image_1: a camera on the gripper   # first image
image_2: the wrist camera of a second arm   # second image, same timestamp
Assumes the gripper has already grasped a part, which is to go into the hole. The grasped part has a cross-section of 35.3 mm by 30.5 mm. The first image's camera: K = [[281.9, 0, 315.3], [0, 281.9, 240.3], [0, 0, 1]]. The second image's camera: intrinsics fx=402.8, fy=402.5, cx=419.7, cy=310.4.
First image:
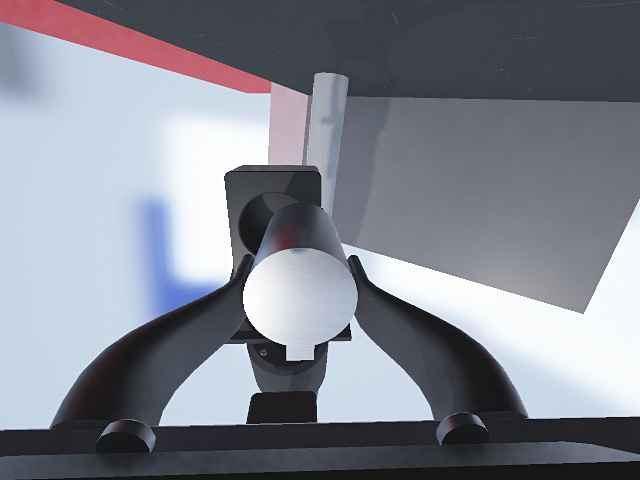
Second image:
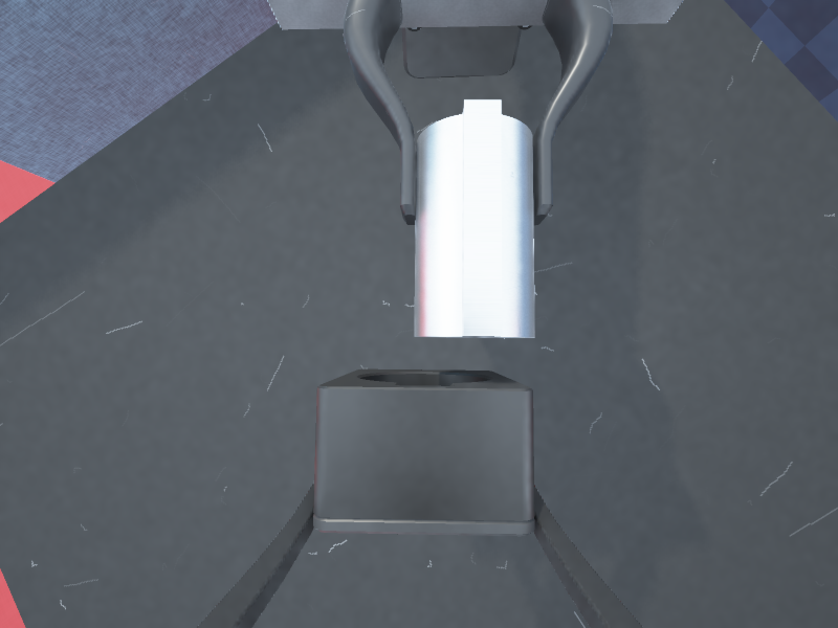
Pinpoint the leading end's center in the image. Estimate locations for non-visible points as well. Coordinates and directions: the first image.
(301, 236)
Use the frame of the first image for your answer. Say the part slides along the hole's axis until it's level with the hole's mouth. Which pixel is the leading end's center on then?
(301, 229)
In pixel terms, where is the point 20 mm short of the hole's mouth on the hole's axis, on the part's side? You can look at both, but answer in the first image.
(270, 243)
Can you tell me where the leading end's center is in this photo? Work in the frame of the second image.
(473, 337)
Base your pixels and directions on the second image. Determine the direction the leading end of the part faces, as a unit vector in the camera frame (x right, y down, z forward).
[-0.01, 1.00, -0.08]
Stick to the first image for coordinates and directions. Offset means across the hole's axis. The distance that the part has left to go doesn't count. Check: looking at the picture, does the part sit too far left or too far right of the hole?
Too far right
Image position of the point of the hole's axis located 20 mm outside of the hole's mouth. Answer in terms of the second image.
(425, 298)
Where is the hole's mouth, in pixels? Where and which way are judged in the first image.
(275, 228)
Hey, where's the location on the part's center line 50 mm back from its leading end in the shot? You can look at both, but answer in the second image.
(473, 149)
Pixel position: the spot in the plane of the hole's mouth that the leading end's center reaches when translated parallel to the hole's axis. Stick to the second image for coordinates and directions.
(473, 377)
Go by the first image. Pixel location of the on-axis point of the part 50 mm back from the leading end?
(300, 298)
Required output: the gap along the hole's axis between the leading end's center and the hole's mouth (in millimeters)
10.1 mm
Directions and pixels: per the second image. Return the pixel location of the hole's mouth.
(424, 376)
